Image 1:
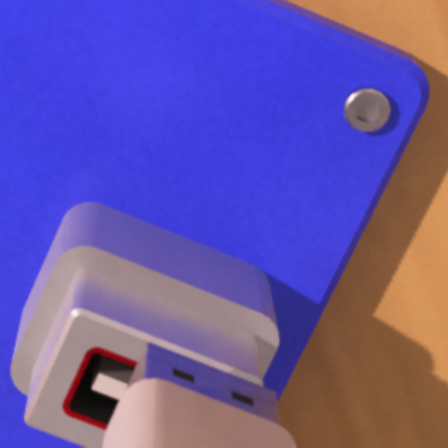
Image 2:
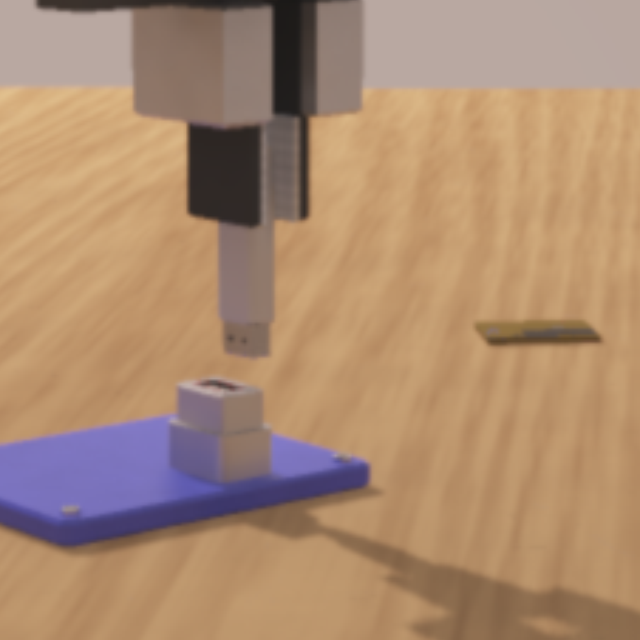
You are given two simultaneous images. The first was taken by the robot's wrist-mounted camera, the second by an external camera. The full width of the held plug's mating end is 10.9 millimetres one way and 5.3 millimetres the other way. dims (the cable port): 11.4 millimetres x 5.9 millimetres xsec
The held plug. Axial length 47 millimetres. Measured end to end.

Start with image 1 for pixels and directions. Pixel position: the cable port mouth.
(143, 404)
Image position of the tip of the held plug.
(199, 394)
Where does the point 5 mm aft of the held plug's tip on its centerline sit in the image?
(199, 426)
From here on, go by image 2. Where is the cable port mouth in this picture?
(219, 385)
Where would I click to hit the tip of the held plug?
(247, 354)
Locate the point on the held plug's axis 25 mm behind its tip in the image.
(245, 242)
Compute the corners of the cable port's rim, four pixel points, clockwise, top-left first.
(193, 383), (214, 379), (245, 388), (224, 391)
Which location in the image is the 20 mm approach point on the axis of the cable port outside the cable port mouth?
(218, 297)
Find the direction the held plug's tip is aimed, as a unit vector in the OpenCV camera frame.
[0.02, 0.98, 0.17]
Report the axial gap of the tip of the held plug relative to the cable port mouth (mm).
6.7 mm
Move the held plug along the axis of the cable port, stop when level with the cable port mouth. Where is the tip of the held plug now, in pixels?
(247, 383)
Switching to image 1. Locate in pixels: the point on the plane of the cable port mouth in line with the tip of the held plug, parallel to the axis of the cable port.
(196, 353)
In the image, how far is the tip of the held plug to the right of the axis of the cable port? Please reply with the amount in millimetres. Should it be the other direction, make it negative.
4.5
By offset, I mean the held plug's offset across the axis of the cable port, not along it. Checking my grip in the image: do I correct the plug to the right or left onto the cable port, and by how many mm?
Left, 4.5 mm
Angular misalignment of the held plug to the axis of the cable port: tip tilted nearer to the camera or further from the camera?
Further
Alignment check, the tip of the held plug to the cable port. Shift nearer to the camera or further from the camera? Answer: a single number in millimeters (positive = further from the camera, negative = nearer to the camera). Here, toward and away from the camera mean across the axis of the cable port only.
4.6
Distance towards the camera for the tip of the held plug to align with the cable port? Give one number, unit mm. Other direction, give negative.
-4.6
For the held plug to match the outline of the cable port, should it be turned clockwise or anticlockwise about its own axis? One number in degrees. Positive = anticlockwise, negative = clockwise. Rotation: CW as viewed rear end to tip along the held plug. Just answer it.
-1
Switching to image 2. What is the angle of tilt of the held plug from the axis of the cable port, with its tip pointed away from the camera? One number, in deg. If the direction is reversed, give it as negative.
-2
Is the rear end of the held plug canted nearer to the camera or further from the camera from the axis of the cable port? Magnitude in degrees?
Further, 2 deg
